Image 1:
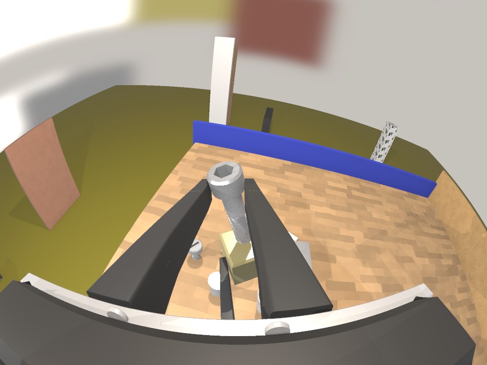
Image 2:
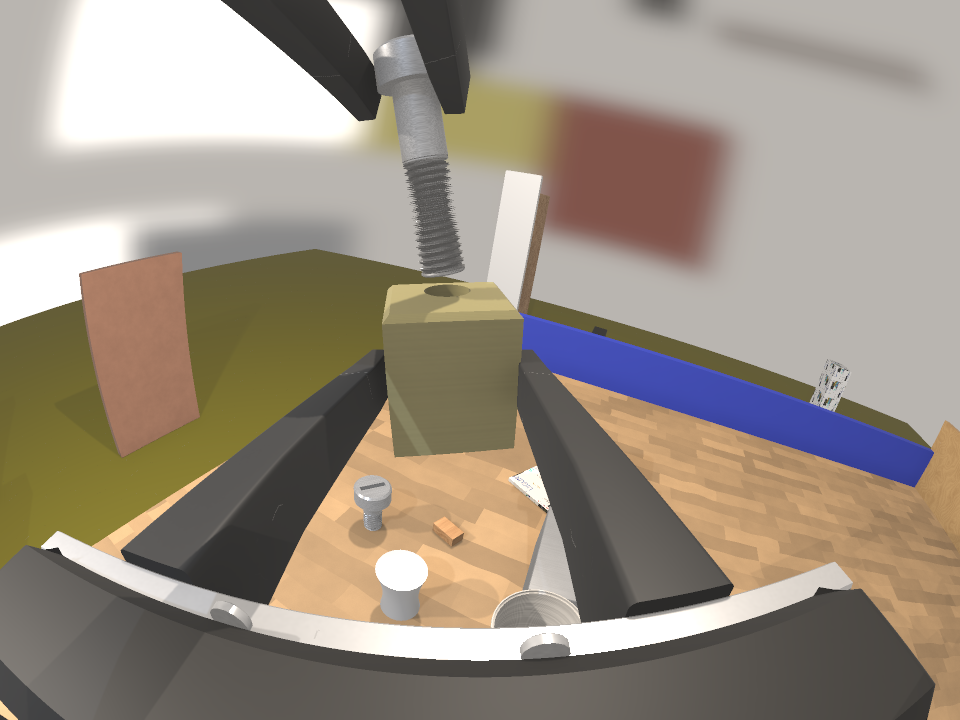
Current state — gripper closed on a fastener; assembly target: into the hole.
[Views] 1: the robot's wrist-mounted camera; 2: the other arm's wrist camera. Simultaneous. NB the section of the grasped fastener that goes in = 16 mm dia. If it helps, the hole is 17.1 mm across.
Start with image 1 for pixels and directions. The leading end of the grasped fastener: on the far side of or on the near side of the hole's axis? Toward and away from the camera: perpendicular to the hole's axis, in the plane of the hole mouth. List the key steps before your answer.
Image 1: tip at (244, 237), hole at (243, 236)
Image 2: tip at (443, 272), hole at (447, 290)
Let g be the gap along the axis, d the offset away from image 1's camera, and s the offset to the right in image 1
s ≈ 0.4 mm
In image 1 it looks -0.8 mm out along the axis: 0.53 g + 0.85 d = -0.8
In image 2 it looks 6.3 mm out along the axis: 0.96 g + 0.25 d - 0.07 s = 6.3
Solving: g = 8.2 mm, d = -6.0 mm
Final answer: Near side

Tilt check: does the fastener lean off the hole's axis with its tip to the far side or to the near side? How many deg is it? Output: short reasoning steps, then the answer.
Tip at (244, 237)
50 mm back along its center line: (233, 202)
If it were straight, that would be at (244, 202)
The difference has a component of 0.3 px to the far side
At about 0.97 px/mm, that's 0.3 / 0.97 = 0.3 mm
Its tail end leans asin(0.3 / 50) = 0° that way
Final answer: 0°

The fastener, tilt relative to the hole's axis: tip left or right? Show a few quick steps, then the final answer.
Tip at (244, 237)
50 mm back along its center line: (233, 202)
If it were straight, that would be at (244, 202)
The difference has a component of 10.8 px left
At about 1.3 px/mm, that's 10.8 / 1.3 = 8.3 mm
Its tail end leans asin(8.3 / 50) = 10° that way, so its tip points right
Final answer: Right
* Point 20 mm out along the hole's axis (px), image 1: (243, 224)
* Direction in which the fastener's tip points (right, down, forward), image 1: [0.17, 0.73, 0.66]
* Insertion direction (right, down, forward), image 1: [0.00, 0.73, 0.68]
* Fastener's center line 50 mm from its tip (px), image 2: (421, 131)
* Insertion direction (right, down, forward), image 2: [-0.02, 0.91, 0.42]
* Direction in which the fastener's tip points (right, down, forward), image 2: [0.14, 0.91, 0.38]
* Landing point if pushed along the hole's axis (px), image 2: (443, 294)
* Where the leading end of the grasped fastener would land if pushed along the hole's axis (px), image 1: (244, 241)

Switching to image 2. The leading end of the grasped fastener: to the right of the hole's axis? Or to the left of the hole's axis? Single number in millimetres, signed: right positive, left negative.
-1.3

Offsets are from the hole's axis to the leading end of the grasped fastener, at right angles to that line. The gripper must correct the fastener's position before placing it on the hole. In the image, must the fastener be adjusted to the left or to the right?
To the right
